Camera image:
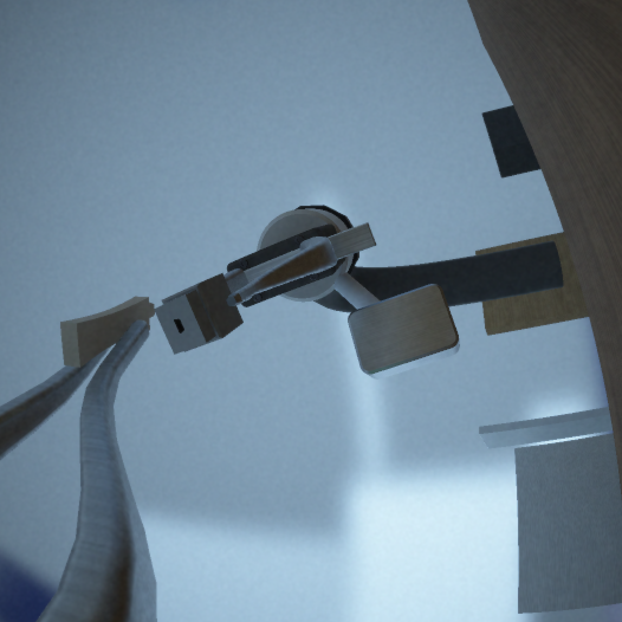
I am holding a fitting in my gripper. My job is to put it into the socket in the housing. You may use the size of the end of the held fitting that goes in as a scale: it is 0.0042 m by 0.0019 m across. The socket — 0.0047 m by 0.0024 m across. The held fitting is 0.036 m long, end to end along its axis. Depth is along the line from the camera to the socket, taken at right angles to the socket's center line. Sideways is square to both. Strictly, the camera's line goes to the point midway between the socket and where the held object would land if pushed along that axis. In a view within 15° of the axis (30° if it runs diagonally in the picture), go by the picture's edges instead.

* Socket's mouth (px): [179, 325]
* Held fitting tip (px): [151, 309]
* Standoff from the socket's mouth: 15 mm
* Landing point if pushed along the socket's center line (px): [180, 295]

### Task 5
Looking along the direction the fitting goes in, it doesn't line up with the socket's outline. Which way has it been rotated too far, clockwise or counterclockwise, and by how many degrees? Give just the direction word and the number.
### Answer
clockwise 24.6

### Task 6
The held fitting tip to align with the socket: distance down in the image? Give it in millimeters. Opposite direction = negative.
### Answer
8

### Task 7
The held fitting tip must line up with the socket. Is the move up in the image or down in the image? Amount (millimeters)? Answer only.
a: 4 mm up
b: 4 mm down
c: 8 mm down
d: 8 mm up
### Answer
c

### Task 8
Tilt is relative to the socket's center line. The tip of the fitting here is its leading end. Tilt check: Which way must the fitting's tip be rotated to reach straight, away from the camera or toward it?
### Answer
The tip must be rotated 10.8° toward the camera.

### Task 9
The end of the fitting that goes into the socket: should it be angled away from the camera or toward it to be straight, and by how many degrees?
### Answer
Toward the camera, 10.8°

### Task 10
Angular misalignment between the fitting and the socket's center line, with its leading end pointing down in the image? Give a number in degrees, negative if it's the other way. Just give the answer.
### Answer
1.0

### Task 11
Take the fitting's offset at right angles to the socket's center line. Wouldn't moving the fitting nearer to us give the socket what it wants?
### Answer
No

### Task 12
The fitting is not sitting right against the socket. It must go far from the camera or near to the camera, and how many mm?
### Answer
Far from the camera, by 5 mm.
